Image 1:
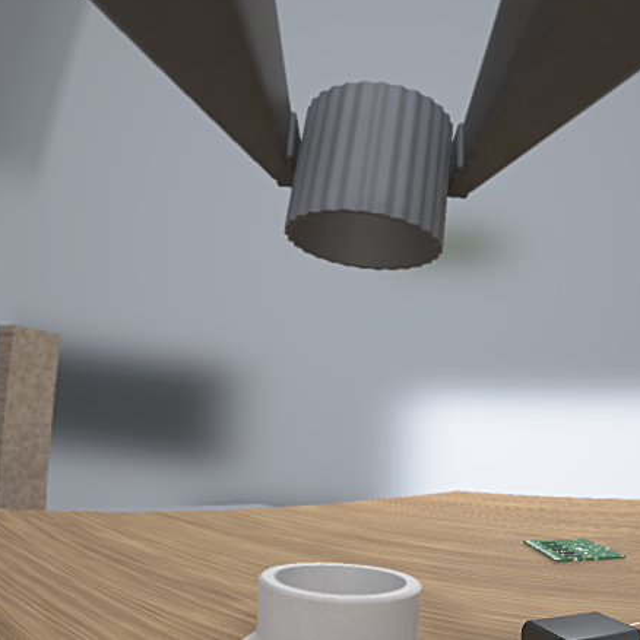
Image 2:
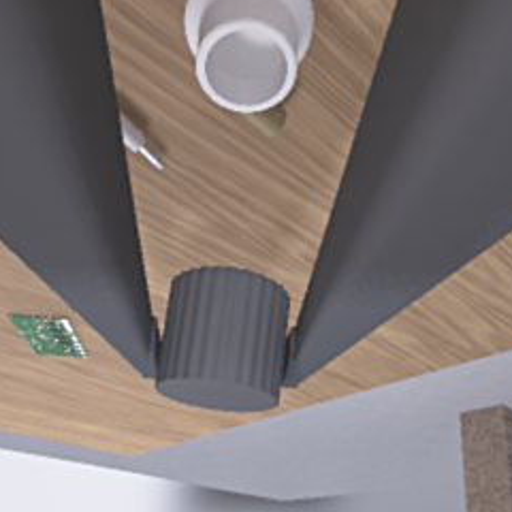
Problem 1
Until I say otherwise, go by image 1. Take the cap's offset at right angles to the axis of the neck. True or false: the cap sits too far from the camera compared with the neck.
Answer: True

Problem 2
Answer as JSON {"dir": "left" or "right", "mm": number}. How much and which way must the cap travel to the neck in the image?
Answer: {"dir": "left", "mm": 0.7}

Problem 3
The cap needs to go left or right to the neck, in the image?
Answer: Left

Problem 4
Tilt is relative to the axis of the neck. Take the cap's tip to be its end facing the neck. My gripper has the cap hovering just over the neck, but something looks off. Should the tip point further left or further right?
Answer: Further right.

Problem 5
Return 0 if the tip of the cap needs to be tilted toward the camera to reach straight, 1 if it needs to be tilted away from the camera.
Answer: 1
